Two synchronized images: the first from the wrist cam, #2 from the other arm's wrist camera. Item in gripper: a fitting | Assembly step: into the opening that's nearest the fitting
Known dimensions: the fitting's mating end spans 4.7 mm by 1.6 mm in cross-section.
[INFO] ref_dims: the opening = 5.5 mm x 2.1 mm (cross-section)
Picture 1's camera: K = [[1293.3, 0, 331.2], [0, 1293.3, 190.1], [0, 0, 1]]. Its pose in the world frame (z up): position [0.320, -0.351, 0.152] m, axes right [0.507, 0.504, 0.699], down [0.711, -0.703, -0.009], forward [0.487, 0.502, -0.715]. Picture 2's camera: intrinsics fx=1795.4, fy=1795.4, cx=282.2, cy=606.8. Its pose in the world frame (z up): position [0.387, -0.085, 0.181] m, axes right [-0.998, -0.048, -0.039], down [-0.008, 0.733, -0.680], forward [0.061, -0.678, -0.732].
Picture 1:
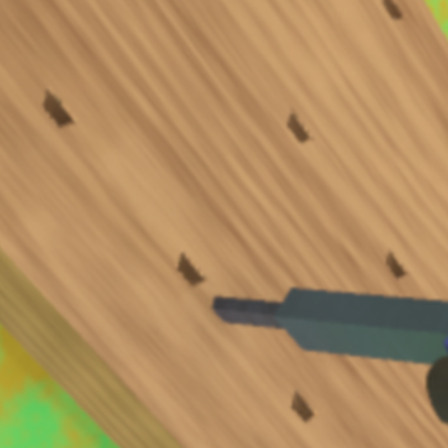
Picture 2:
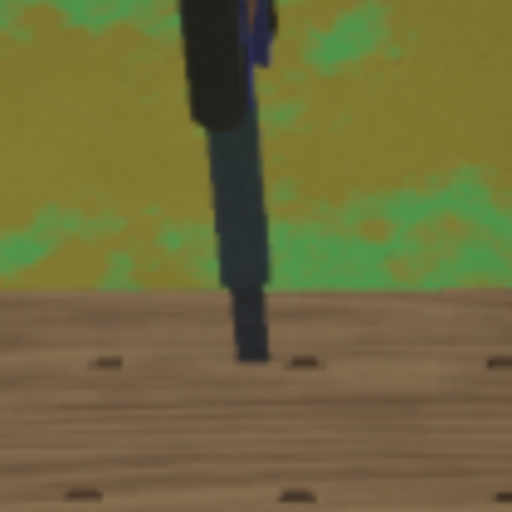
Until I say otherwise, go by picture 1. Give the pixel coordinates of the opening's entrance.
(190, 271)
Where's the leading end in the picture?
(220, 311)
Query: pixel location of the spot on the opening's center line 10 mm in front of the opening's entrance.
(239, 274)
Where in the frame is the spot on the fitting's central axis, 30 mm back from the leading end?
(388, 328)
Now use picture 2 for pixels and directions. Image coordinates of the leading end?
(253, 359)
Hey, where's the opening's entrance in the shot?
(305, 361)
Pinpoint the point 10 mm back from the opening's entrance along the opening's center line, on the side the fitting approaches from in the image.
(302, 305)
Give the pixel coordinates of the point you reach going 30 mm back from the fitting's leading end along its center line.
(237, 179)
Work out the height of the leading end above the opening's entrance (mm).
0 mm
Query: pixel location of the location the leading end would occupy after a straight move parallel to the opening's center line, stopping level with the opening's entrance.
(253, 360)
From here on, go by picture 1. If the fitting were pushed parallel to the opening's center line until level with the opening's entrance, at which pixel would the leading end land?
(219, 311)
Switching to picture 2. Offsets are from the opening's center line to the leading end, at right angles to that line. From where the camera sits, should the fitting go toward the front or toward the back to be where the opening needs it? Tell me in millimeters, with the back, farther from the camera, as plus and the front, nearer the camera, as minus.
-1 mm
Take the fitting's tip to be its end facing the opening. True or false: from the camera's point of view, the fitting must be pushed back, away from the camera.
False
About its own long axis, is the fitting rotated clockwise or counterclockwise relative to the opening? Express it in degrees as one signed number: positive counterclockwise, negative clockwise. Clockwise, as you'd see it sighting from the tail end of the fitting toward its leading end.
3
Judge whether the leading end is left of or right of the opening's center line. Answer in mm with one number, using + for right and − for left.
-7
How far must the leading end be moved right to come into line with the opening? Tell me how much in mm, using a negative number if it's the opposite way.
7
